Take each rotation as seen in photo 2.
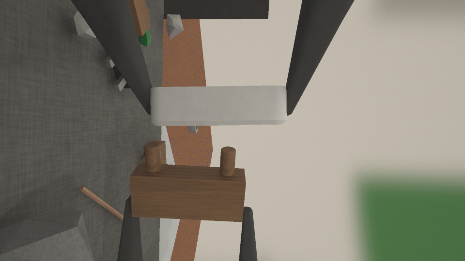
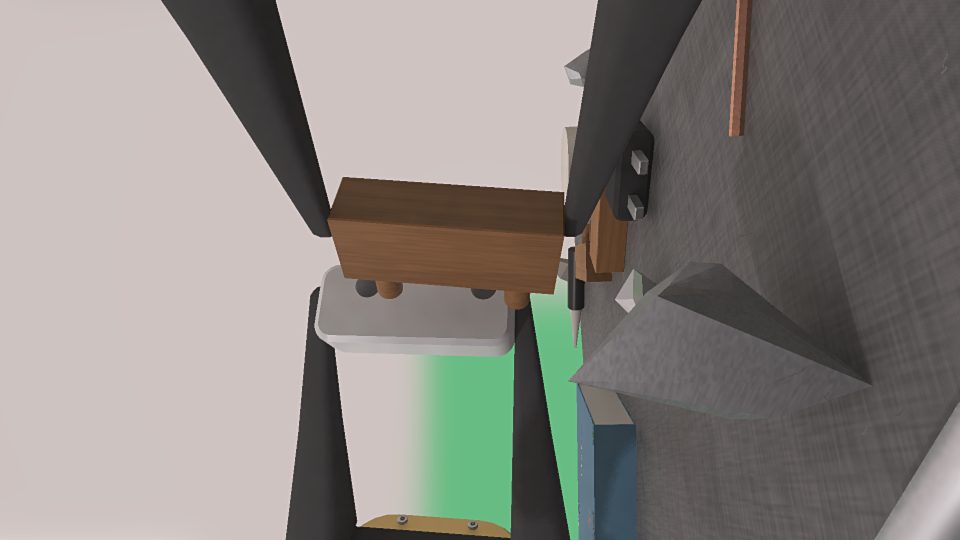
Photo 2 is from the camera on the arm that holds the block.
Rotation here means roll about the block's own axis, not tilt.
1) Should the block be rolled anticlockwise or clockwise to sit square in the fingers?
anticlockwise
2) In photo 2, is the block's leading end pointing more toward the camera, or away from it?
away
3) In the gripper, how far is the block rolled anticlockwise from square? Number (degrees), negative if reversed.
-6
